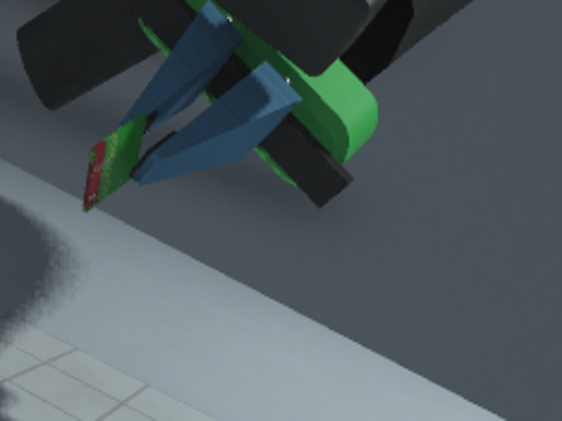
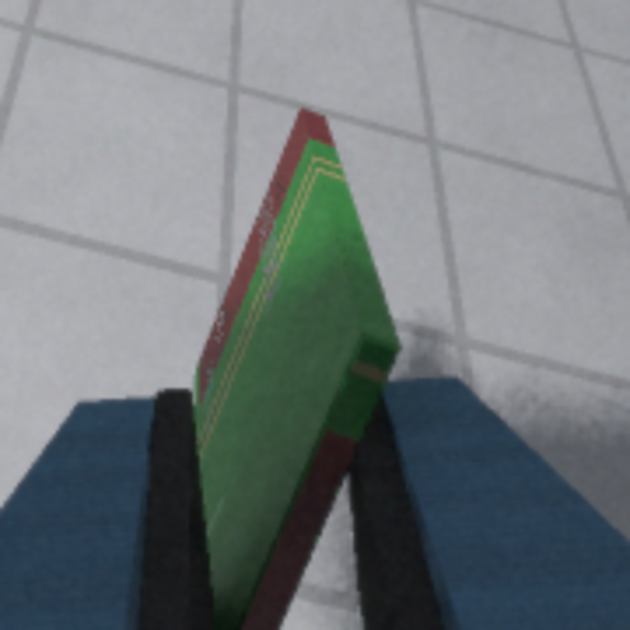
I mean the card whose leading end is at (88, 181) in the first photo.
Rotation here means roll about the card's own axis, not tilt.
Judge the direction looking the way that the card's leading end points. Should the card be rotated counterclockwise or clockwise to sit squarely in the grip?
Counterclockwise
